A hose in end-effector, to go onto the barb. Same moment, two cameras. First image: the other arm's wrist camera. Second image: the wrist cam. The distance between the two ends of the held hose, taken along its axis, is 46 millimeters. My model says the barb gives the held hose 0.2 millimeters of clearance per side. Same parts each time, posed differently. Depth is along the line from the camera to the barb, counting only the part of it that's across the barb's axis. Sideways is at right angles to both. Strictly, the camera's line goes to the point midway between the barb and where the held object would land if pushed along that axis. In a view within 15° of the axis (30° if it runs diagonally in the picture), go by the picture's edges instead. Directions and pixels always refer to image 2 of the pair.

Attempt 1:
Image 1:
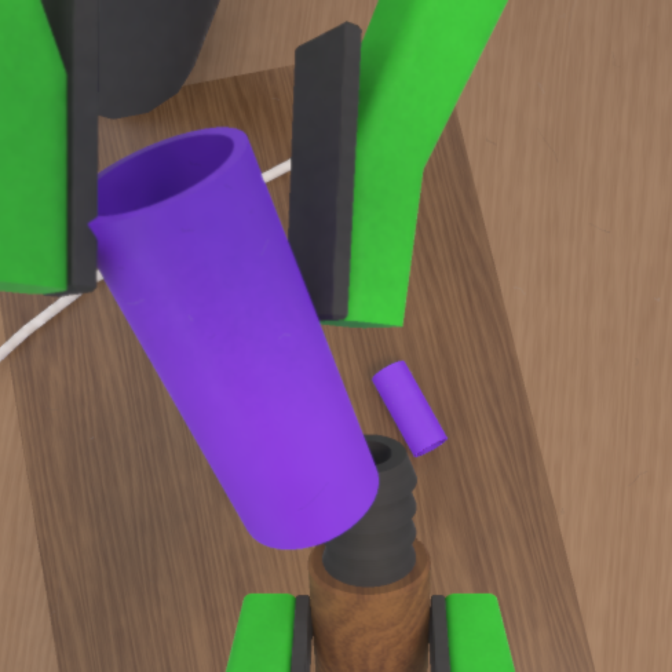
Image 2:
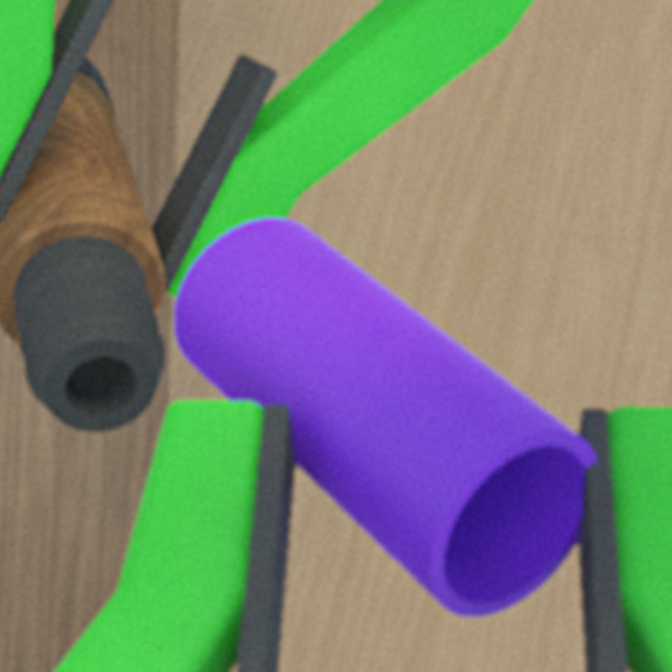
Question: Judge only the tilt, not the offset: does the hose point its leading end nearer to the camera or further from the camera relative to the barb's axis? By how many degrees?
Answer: 3° nearer

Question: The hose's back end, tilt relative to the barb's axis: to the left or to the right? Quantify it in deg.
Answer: 19° right
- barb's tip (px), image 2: [101, 386]
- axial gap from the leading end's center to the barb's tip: 0.40 cm

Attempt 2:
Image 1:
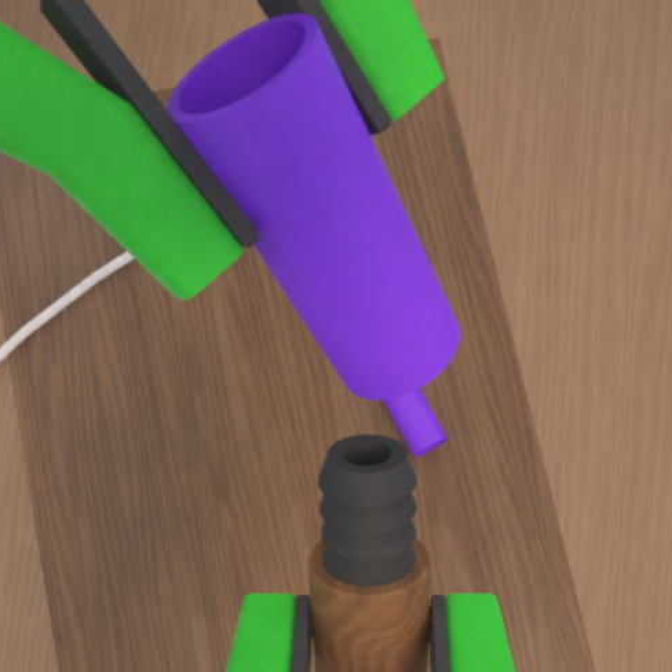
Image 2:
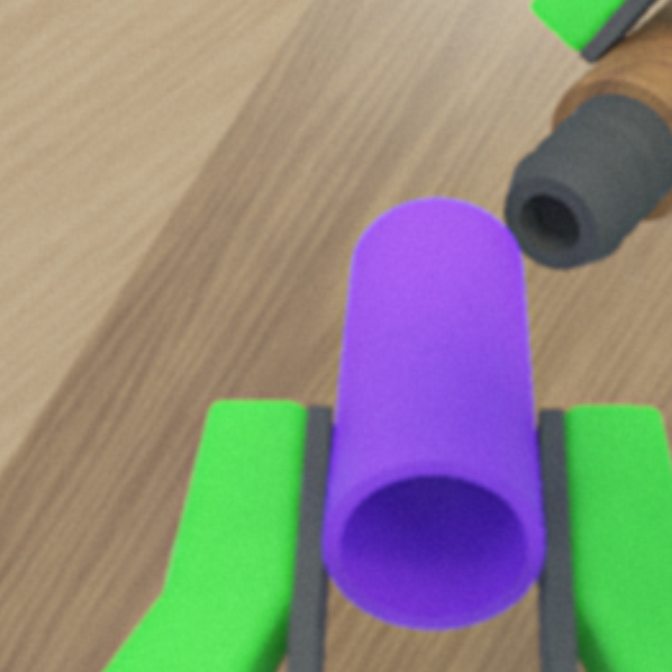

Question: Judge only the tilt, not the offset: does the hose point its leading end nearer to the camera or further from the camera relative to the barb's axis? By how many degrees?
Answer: 20° further

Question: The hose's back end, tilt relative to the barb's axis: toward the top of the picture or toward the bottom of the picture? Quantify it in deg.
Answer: 22° down
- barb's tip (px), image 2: [549, 224]
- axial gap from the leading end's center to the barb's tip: 1.52 cm

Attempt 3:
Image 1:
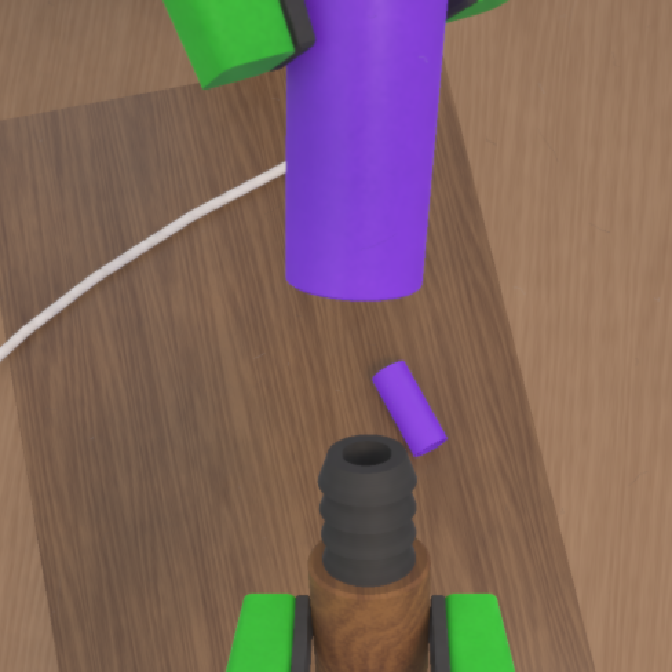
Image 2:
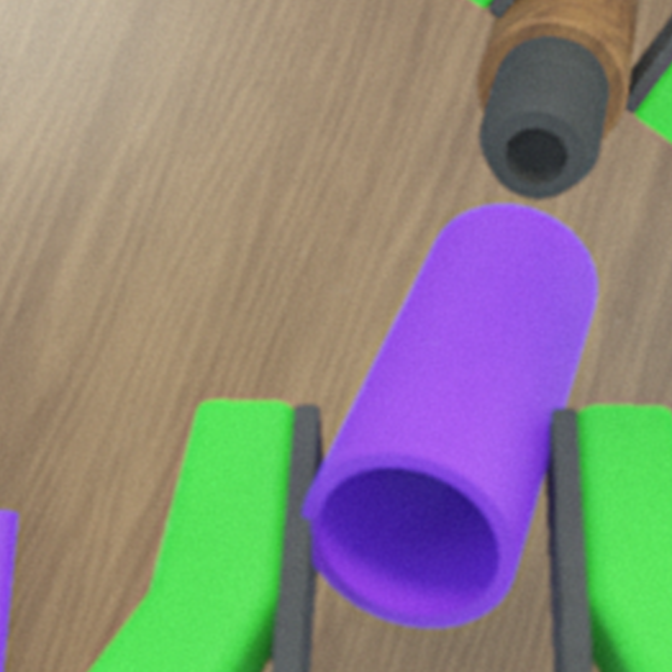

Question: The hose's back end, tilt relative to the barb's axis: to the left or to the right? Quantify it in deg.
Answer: 5° left
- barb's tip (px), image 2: [536, 156]
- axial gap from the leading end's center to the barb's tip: 2.68 cm

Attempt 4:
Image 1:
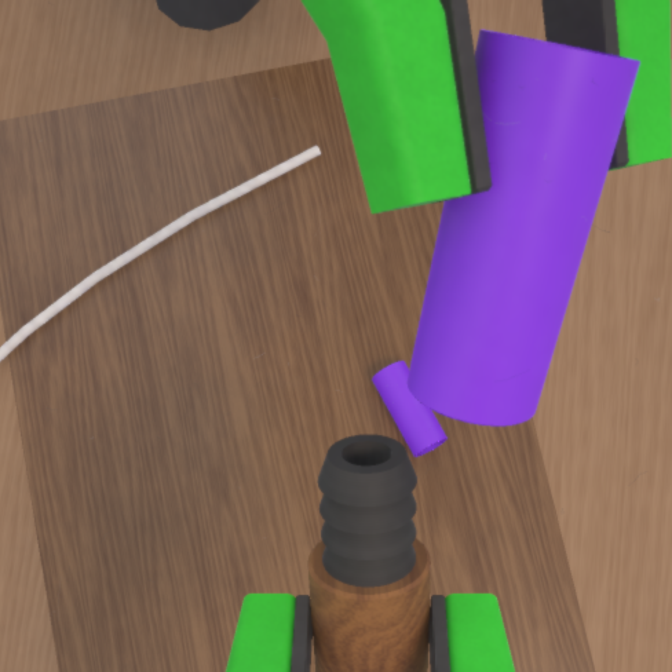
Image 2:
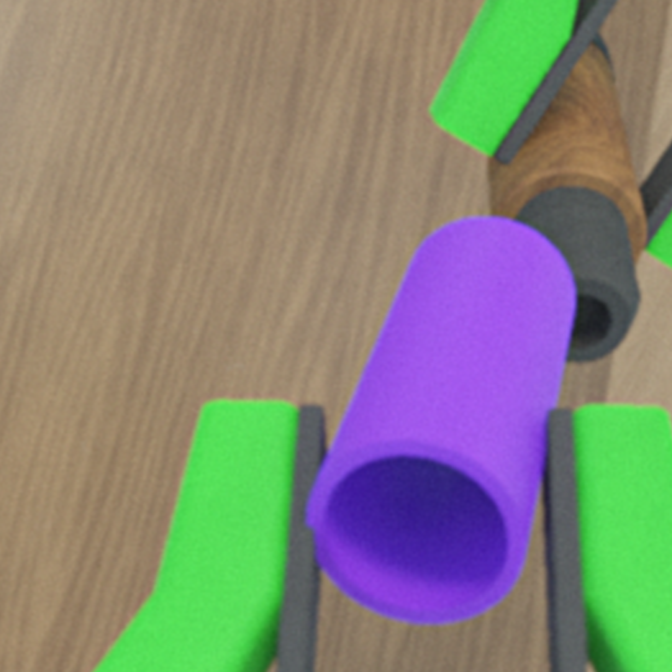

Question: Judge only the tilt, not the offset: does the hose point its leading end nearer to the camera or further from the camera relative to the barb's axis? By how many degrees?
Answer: 6° further

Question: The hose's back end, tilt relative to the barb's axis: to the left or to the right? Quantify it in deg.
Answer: 9° left
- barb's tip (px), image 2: [579, 321]
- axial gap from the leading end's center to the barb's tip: 1.08 cm
